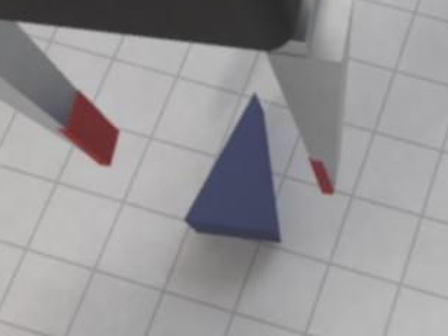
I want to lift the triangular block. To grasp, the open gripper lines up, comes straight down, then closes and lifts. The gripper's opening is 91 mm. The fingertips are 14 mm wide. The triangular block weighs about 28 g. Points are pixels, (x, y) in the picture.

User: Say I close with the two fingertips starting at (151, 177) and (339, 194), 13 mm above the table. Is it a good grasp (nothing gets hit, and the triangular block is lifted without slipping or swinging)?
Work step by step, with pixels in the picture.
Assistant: Way in: clear.
The fingers overlap it by 9 mm from their tips.
Width at the pads: 32 mm
Once gripped, the pads press on it about 15° from head-on.
Weight: about 28 g
Center of mass: (242, 186), 0 mm horizontally from the middle of where it's gripped
The pads can hold that.
Answer: Yes
